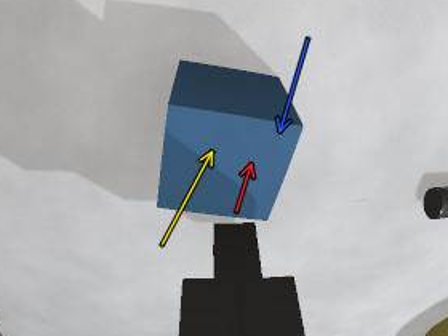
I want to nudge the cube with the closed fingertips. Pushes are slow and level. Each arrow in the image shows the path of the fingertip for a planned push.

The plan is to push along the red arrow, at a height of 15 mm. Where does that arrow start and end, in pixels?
From (236, 211) to (251, 164)

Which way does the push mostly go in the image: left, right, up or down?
up

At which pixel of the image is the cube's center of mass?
(222, 137)

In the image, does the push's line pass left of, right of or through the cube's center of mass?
Right of it

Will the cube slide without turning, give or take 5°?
No
